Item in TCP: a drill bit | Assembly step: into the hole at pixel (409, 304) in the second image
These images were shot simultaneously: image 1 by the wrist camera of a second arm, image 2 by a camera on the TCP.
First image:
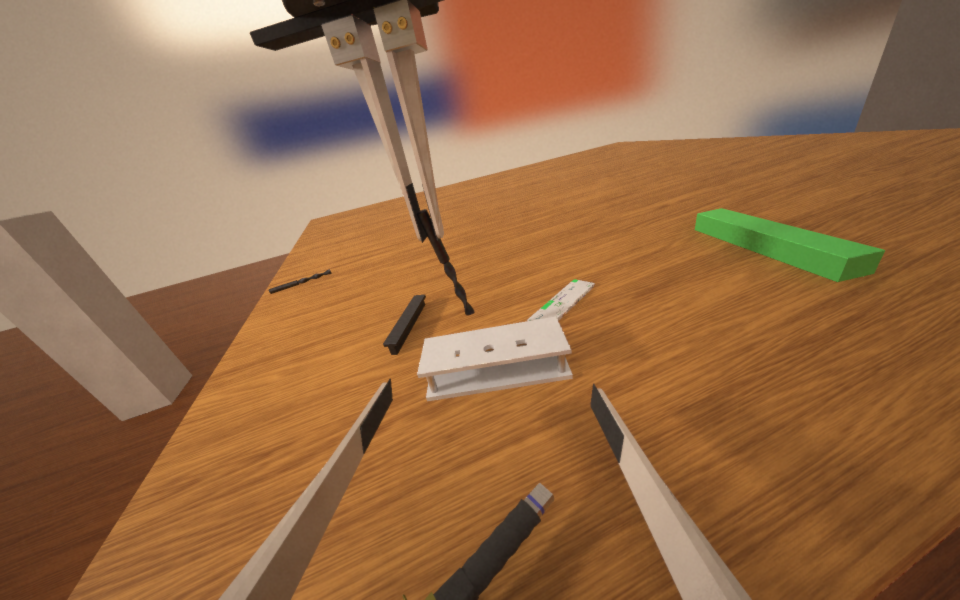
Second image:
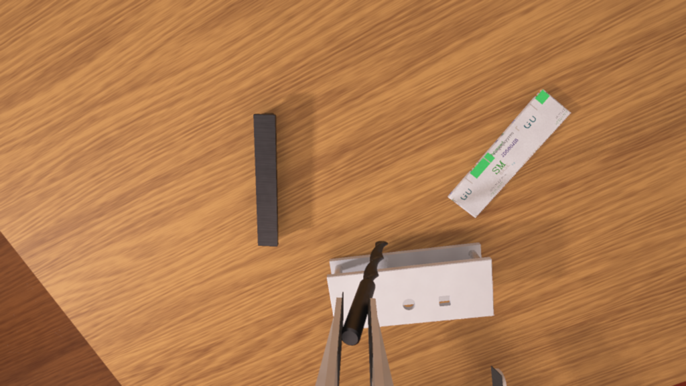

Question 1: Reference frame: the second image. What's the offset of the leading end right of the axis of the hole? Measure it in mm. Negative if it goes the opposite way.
-9.2
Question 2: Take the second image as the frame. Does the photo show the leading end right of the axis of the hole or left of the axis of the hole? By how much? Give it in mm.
Left, 9.2 mm
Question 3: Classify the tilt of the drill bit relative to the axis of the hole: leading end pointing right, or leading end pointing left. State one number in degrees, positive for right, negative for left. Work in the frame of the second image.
11
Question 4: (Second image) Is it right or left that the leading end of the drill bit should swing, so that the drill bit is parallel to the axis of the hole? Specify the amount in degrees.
Left, 11°
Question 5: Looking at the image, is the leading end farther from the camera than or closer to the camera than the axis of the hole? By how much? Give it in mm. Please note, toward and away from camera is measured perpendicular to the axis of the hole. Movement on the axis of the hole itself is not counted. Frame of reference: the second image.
Closer, 44.2 mm
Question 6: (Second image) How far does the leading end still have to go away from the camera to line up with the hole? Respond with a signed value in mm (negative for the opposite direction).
44.2
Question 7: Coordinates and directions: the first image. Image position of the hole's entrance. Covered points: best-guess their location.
(489, 348)
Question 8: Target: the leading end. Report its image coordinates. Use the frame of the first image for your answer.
(470, 313)
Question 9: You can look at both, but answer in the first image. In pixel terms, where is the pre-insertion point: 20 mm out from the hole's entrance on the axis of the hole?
(483, 323)
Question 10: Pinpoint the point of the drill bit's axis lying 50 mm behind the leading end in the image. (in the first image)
(443, 258)
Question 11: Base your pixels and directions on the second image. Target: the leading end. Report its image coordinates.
(381, 243)
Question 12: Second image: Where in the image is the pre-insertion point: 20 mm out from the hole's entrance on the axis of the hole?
(413, 324)
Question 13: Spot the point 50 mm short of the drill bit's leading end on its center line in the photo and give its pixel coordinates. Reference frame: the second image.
(366, 287)
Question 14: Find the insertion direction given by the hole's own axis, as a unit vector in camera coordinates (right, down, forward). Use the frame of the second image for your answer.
[0.04, -0.27, 0.96]
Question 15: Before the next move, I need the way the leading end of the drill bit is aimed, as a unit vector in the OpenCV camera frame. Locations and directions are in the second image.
[0.23, -0.28, 0.93]
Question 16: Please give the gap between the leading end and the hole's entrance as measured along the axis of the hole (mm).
2.7 mm
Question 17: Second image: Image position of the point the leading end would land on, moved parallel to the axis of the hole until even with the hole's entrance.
(381, 241)
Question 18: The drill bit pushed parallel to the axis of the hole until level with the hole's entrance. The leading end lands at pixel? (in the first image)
(471, 316)
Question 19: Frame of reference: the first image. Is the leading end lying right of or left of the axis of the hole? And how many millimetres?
Left, 7.6 mm
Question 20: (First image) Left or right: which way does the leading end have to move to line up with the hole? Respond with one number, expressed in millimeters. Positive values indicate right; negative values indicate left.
7.6
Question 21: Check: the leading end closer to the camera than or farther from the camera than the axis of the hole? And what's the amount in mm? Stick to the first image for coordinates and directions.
Farther, 44.5 mm
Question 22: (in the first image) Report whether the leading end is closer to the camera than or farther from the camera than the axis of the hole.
Farther
